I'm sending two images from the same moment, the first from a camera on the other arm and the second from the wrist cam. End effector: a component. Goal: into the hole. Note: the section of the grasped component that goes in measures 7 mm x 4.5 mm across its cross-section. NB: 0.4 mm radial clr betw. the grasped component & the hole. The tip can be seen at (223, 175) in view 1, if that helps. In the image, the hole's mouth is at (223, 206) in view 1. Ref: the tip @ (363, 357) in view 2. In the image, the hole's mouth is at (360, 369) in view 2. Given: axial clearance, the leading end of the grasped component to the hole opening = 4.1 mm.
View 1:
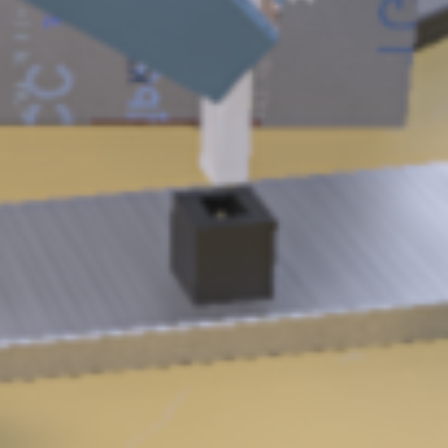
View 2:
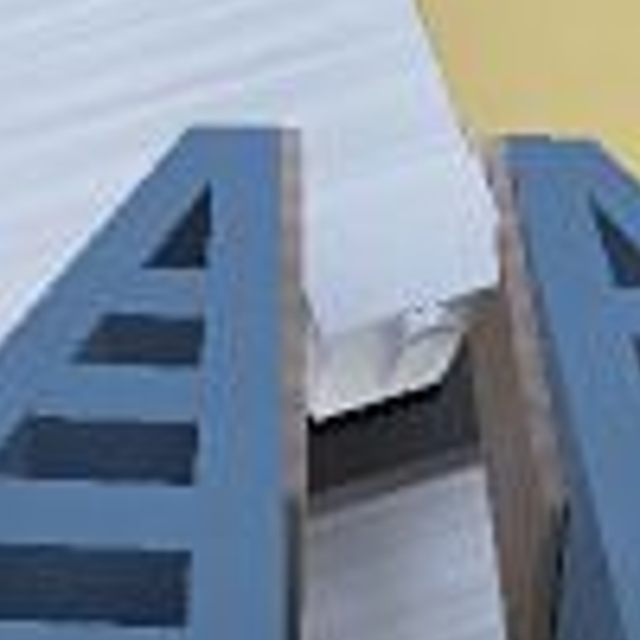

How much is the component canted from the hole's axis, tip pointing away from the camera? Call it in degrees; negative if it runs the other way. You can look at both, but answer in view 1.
0

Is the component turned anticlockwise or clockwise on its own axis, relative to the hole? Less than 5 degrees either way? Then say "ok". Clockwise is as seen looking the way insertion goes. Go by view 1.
ok

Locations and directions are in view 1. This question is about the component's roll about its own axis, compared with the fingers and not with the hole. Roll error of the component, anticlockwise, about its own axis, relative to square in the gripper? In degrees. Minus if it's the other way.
19

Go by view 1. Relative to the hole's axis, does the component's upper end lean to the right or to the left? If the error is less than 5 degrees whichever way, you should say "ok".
ok
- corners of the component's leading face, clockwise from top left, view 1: (199, 167), (233, 164), (248, 183), (214, 186)
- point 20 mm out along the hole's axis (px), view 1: (230, 54)
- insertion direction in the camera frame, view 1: [0.05, 0.85, 0.53]
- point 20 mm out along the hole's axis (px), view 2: (384, 288)
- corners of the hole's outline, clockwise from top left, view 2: (276, 342), (413, 300), (446, 396), (306, 440)
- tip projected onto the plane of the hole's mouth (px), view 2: (359, 372)
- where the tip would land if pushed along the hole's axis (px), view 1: (222, 205)
